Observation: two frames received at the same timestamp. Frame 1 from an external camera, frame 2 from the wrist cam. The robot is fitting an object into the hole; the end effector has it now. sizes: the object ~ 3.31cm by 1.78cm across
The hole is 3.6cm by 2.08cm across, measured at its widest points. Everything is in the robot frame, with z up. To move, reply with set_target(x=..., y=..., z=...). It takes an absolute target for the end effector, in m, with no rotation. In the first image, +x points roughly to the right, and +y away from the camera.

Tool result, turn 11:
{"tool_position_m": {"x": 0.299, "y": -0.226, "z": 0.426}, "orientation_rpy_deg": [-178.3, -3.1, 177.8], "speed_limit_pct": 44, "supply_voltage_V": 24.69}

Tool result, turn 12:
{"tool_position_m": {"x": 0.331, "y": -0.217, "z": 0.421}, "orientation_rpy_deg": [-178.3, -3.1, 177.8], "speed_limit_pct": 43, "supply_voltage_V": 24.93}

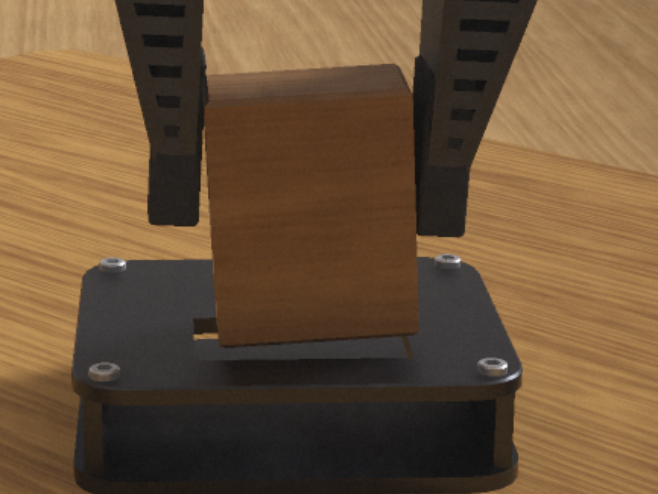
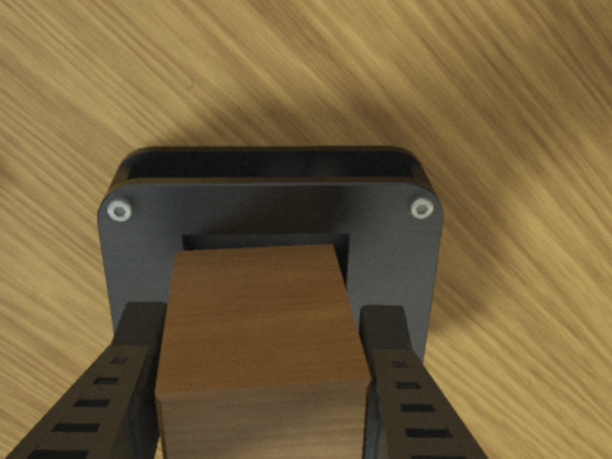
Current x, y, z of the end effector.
{"x": 0.331, "y": -0.217, "z": 0.421}

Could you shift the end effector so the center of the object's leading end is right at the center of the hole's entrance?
set_target(x=0.329, y=-0.217, z=0.419)

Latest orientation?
[-178.3, -3.1, 177.8]
